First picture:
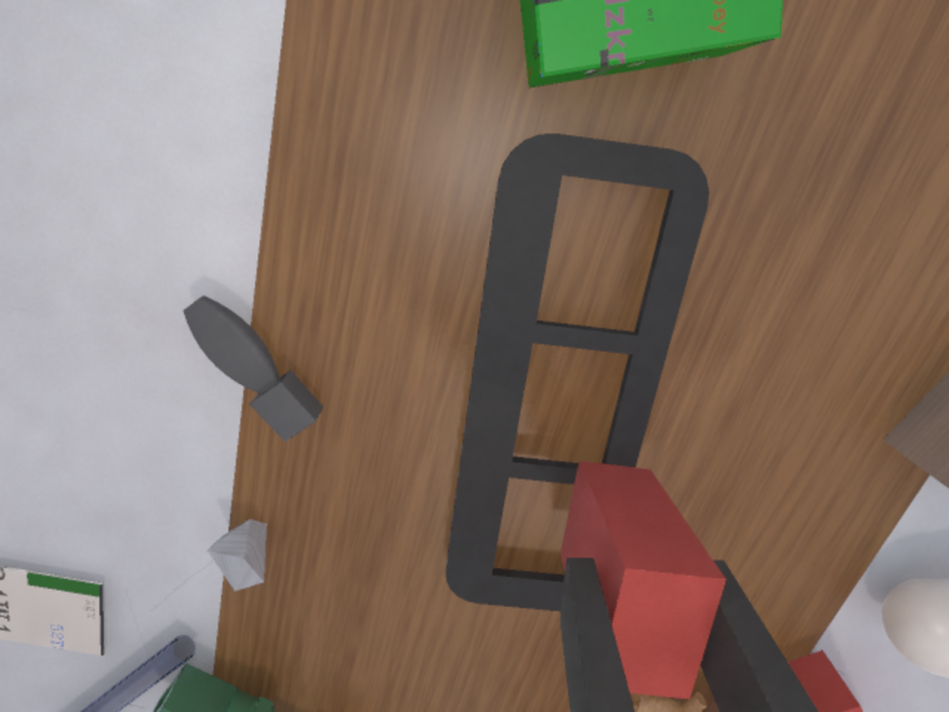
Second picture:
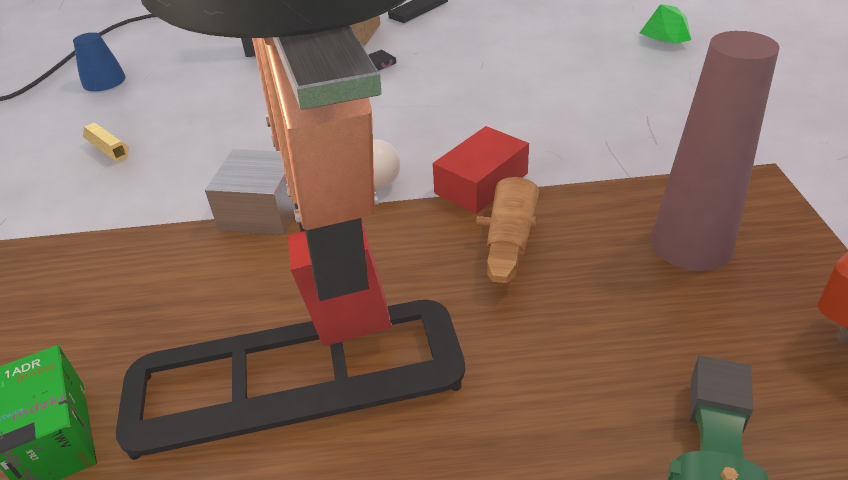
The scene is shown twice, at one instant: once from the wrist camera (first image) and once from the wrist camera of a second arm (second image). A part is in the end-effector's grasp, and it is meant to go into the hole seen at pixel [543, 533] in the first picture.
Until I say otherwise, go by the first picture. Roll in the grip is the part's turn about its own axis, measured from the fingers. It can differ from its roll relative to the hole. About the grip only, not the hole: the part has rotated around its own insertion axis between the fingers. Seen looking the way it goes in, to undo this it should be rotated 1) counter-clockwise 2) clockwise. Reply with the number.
1

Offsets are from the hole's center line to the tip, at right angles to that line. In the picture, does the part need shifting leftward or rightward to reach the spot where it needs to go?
It needs shifting leftward.

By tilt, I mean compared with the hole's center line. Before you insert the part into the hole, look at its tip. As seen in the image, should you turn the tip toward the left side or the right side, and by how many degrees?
The right side, 2 degrees

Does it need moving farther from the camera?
Yes.

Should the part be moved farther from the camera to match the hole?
Yes

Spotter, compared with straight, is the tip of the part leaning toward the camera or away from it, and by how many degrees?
Away from the camera, 6°
